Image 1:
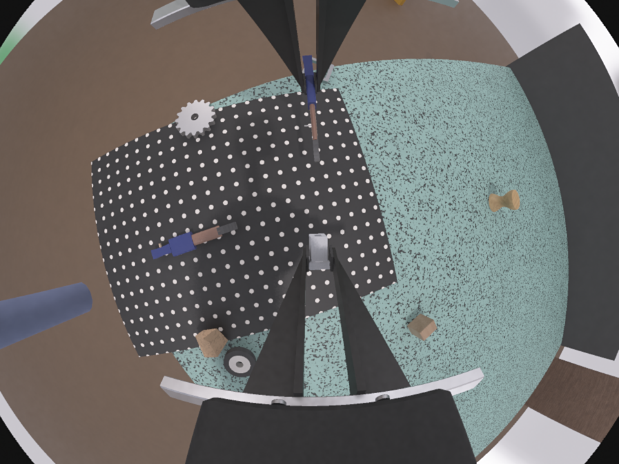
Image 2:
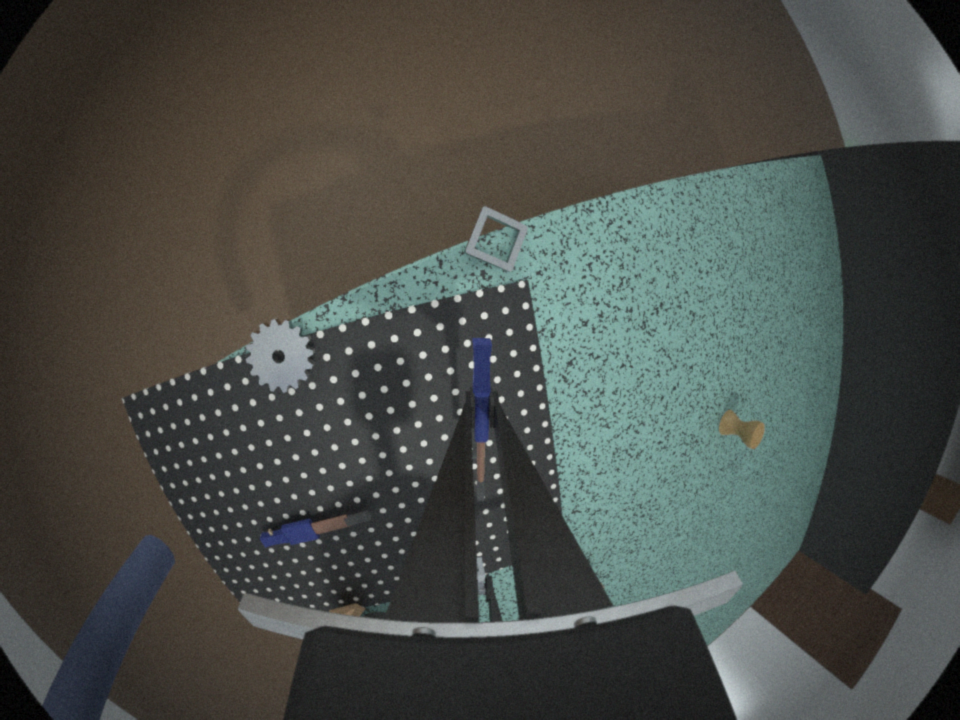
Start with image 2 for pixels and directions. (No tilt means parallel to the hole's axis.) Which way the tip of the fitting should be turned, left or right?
It should be turned to the left.

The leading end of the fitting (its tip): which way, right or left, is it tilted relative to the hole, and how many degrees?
Right, 3°

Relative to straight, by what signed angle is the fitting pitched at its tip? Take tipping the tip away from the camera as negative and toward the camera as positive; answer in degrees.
-3°

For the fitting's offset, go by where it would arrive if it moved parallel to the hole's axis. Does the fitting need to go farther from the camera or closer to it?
Closer to the camera, by 10.5 mm.

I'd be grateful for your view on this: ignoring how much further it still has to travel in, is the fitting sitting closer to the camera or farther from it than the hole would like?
farther

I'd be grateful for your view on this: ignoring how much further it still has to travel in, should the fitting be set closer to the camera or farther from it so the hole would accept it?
closer
